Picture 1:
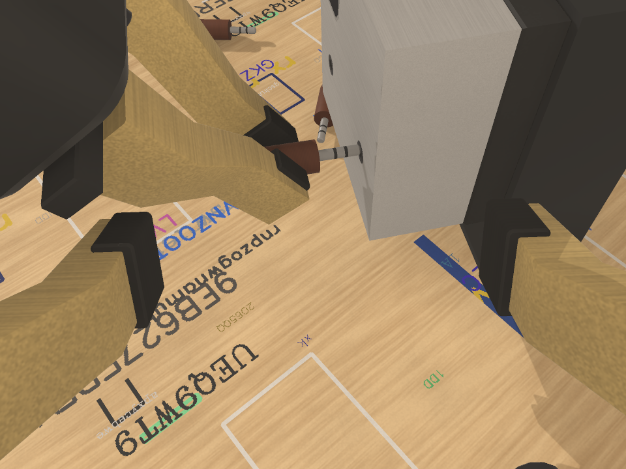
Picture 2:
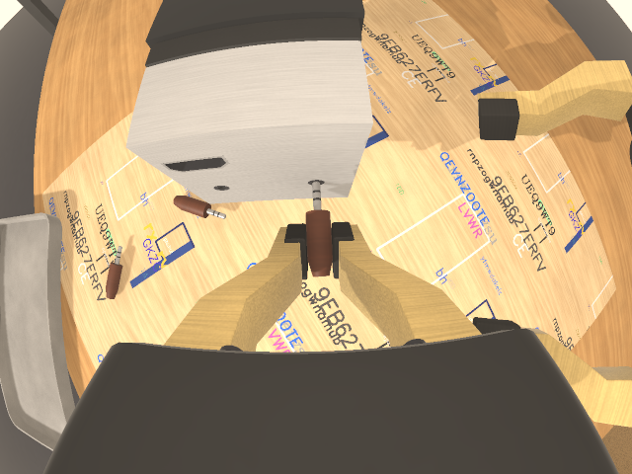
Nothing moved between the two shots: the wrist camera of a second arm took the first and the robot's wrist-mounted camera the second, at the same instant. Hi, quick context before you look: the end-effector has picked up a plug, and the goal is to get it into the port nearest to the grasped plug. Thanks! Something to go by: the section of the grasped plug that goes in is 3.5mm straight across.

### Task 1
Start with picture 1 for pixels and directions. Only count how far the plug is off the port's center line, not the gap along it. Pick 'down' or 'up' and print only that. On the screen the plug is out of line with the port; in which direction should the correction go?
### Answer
down

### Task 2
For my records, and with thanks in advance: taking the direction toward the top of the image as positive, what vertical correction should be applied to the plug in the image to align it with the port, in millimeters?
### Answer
-0.8 mm

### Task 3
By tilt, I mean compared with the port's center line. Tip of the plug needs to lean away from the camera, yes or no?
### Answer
No

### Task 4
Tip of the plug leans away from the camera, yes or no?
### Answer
Yes
